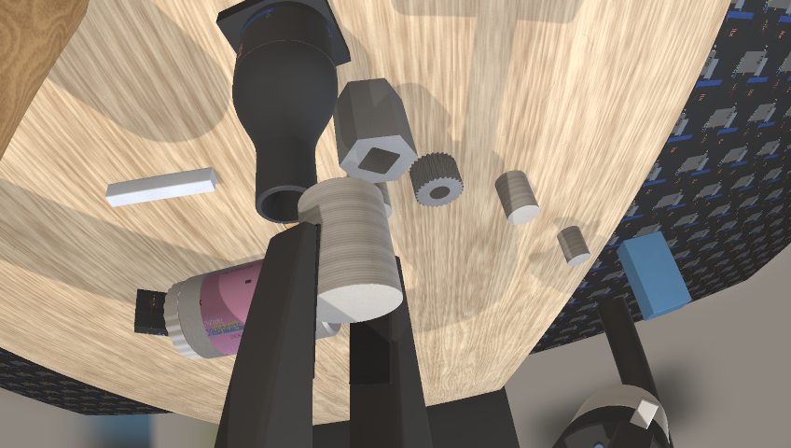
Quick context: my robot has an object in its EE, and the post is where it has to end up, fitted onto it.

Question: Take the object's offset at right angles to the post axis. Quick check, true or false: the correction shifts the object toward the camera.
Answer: False
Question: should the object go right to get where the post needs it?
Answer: no
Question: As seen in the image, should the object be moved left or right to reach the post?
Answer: Left
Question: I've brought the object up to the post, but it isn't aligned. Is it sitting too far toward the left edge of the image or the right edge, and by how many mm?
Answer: The right edge, 13 mm
